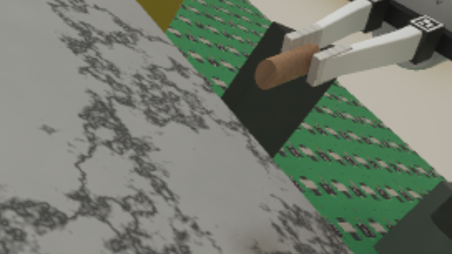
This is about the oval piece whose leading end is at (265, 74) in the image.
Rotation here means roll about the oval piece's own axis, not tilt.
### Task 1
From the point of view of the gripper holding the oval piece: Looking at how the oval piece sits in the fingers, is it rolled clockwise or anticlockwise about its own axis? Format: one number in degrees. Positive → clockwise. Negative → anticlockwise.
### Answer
-28

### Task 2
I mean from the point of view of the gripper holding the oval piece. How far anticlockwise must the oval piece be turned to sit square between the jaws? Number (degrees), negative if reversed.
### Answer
-28

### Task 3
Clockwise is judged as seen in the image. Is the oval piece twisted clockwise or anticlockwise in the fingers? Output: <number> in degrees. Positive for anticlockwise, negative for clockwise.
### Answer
-28
